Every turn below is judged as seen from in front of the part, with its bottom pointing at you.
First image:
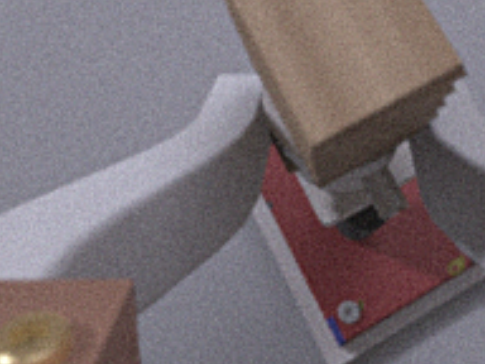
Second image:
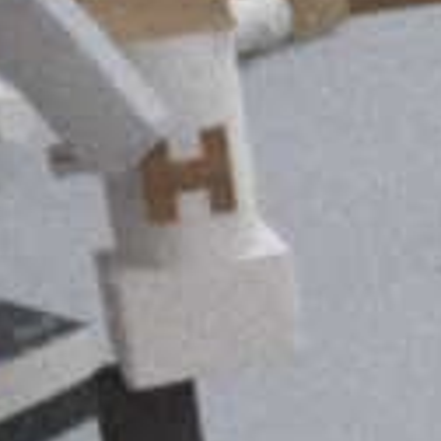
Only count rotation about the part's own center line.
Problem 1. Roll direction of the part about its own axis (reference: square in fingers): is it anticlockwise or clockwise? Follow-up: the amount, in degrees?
29° clockwise

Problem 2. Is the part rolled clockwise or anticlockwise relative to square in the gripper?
clockwise
